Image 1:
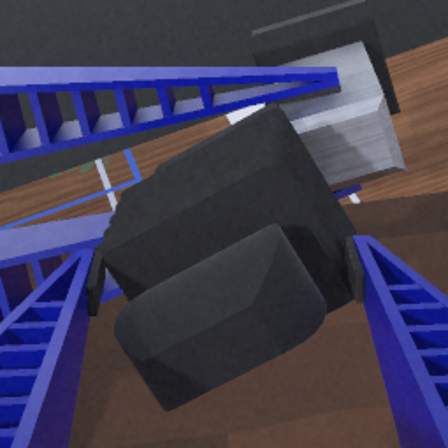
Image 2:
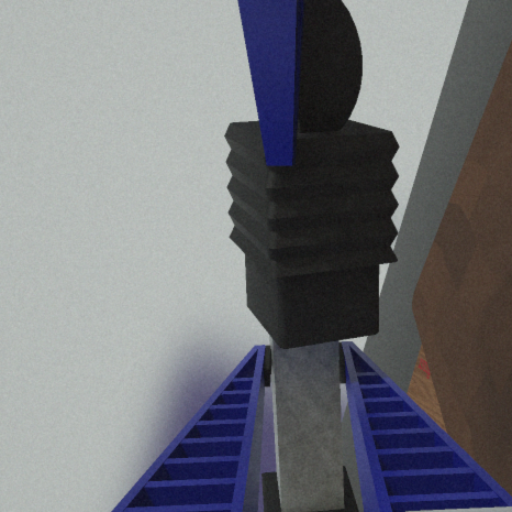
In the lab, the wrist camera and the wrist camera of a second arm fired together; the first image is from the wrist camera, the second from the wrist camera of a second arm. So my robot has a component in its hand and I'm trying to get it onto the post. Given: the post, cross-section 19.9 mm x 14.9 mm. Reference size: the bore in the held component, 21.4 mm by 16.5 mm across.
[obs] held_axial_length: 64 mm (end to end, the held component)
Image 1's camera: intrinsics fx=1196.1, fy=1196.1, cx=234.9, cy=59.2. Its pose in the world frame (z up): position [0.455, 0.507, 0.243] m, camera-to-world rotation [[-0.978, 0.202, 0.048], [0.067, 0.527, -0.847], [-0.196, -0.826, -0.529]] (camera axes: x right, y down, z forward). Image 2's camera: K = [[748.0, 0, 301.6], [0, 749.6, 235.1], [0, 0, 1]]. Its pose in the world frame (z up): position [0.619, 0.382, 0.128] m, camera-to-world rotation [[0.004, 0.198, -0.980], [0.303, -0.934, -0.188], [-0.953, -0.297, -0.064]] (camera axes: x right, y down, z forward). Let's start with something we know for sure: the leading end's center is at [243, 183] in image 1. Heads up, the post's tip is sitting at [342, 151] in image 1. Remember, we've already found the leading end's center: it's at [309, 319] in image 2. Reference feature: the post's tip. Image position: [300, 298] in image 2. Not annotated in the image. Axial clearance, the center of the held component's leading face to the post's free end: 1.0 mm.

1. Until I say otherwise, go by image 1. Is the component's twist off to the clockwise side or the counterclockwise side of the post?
counterclockwise

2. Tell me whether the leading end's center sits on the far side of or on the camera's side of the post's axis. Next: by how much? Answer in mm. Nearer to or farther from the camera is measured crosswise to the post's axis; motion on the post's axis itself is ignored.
4 mm to the far side

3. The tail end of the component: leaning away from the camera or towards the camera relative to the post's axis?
away

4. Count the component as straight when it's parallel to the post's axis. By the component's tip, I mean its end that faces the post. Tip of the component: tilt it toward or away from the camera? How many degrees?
Away, 2°

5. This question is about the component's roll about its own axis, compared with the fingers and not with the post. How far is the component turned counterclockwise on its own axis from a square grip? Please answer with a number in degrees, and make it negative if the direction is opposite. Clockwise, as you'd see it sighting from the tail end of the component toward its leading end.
29

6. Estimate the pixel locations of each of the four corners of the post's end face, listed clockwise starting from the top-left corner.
[291, 135], [377, 110], [393, 166], [309, 191]

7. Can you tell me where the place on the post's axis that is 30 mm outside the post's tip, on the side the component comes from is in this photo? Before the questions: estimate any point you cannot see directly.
[356, 207]

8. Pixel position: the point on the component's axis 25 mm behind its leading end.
[234, 237]

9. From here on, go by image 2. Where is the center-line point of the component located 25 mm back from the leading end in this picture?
[307, 203]

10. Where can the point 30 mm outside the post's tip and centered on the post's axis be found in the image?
[294, 171]

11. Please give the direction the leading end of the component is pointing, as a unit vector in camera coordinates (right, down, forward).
[0.02, 0.96, 0.27]

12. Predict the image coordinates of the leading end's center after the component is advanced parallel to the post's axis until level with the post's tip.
[309, 323]

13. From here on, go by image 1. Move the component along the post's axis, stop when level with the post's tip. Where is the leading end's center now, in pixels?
[243, 181]
